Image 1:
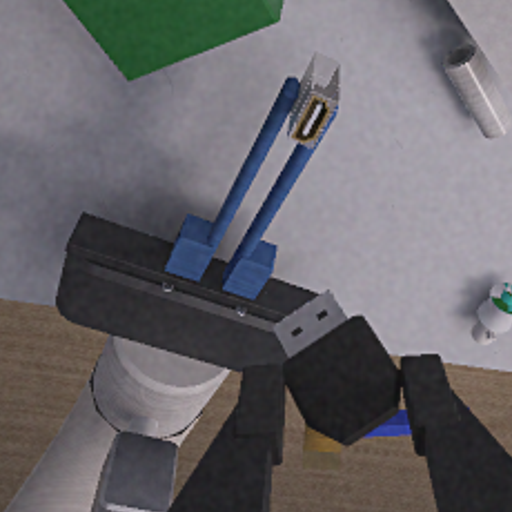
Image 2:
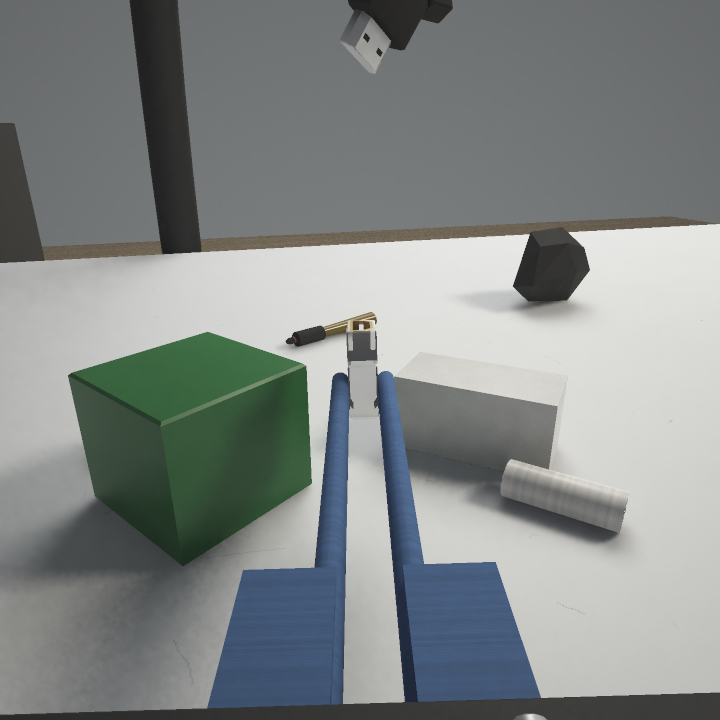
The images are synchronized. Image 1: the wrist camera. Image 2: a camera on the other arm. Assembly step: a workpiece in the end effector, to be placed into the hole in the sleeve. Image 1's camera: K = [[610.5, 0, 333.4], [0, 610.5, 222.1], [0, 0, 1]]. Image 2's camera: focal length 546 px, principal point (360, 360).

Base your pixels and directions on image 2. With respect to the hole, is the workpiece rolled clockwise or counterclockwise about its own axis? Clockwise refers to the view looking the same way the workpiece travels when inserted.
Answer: clockwise
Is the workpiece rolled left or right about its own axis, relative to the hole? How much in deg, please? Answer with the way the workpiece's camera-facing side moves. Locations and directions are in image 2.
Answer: 42.4 degrees left
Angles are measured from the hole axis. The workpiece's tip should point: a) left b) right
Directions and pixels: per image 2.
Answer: b
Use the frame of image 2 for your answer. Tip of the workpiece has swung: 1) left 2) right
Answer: 1
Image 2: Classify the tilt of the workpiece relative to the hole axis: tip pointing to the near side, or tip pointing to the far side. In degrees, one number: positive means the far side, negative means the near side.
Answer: -3.5
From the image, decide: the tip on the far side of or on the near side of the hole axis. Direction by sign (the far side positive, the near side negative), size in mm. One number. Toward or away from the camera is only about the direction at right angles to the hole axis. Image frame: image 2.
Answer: -0.5
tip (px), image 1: (303, 310)
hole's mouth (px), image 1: (312, 121)
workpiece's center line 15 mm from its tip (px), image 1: (338, 369)
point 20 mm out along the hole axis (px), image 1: (308, 159)
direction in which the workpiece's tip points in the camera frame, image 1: [-0.48, -0.70, 0.54]
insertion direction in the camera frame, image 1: [0.02, -0.65, 0.76]
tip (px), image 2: (359, 58)
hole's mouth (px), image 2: (361, 325)
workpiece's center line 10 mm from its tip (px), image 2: (378, 23)
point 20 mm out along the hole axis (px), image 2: (358, 259)
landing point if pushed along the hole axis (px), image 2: (367, 325)
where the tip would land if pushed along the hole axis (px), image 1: (317, 125)
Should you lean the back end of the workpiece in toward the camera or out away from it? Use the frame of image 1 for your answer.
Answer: toward
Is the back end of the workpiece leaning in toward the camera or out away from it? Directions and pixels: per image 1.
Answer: away
